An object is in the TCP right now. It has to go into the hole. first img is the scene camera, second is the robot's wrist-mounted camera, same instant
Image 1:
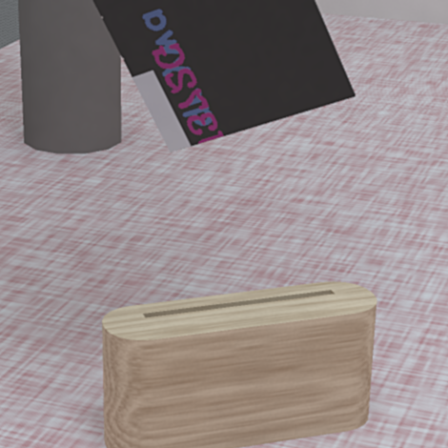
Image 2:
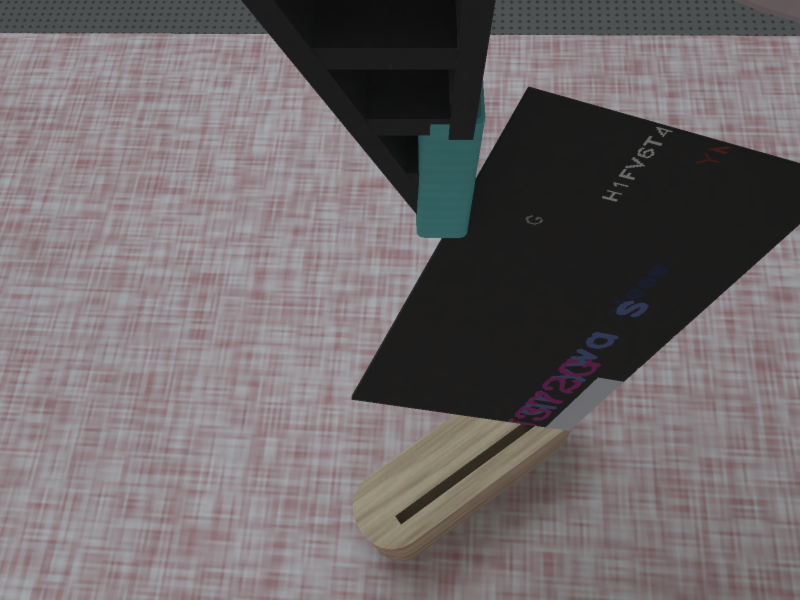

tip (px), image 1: (260,125)
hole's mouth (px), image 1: (240,303)
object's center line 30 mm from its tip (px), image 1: (213,25)
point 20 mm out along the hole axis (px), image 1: (242,236)
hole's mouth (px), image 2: (476,462)
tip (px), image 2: (464,414)
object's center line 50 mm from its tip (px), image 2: (573,285)
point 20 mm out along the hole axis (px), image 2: (478,447)
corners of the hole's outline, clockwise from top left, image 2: (395,516), (547,404), (554,412), (400,524)
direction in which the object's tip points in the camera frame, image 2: [-0.32, 0.58, 0.75]
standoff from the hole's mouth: 52 mm
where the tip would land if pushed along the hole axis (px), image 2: (462,462)
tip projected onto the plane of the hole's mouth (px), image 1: (254,305)
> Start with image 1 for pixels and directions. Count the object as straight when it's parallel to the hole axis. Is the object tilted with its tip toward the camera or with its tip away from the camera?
It's tilted 7° with its tip away from the camera.
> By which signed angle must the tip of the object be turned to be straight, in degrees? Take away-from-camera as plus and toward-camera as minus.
-7°
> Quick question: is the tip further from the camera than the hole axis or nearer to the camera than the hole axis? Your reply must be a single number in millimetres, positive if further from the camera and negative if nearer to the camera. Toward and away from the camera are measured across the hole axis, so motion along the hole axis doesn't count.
-1
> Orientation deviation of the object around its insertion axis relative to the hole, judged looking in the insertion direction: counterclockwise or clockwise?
clockwise
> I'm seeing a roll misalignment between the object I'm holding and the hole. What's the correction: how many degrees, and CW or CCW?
35° CCW
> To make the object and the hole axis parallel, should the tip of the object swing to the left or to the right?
left
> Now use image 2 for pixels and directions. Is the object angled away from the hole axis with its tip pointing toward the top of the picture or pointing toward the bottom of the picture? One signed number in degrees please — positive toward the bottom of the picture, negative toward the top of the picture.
12
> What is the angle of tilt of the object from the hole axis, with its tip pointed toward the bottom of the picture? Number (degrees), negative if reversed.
12
